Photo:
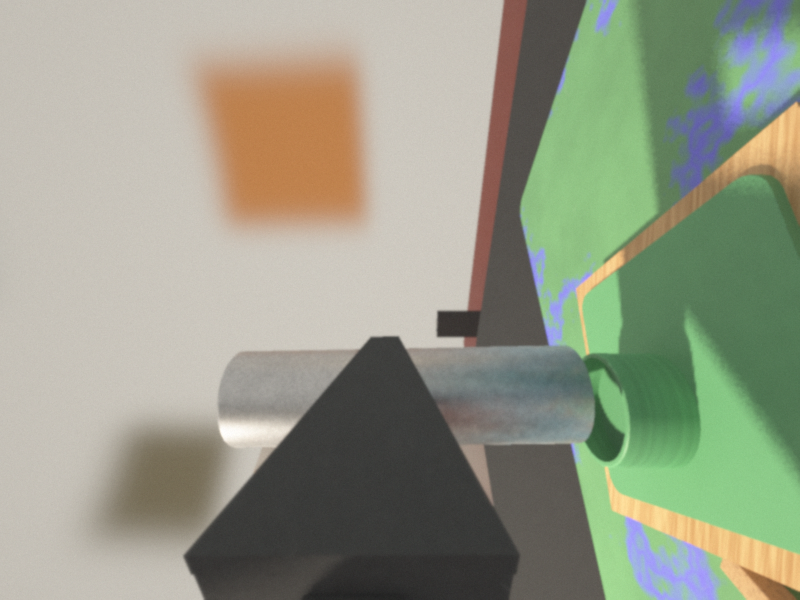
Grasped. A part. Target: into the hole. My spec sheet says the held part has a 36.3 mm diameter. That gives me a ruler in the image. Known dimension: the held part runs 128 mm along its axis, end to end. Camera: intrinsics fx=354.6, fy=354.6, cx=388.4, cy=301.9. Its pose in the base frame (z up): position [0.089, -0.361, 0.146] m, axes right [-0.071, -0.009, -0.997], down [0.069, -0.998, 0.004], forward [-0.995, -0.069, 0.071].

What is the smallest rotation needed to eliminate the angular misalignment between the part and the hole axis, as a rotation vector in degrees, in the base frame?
[-1, -3, 0]

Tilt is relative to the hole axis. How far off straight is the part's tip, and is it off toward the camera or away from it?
2.3°, away from the camera

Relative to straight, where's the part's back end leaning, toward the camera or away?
It's leaning toward the camera.

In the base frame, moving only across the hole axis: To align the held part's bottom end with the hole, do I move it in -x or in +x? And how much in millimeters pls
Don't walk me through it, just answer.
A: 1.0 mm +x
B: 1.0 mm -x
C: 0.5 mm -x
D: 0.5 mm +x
B

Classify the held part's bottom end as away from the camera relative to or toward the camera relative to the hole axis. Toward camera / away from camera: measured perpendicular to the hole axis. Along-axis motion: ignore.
Toward

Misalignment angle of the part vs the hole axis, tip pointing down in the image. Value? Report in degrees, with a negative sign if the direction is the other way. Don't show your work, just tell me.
-1.7

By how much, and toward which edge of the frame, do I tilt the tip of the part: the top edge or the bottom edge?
1.7° toward the bottom edge

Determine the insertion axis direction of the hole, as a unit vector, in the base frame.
[0.00, 0.00, -1.00]

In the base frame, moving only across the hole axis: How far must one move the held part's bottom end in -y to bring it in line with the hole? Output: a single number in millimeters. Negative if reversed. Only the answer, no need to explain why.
6.1
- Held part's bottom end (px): (568, 392)
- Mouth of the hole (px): (595, 407)
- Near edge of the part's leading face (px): (593, 392)
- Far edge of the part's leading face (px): (549, 393)
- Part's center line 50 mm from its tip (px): (438, 394)
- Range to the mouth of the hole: 16.4 cm
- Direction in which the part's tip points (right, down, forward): [1.00, -0.02, -0.03]
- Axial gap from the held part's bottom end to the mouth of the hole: 10.8 mm
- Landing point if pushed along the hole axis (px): (597, 393)
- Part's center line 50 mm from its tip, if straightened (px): (437, 391)
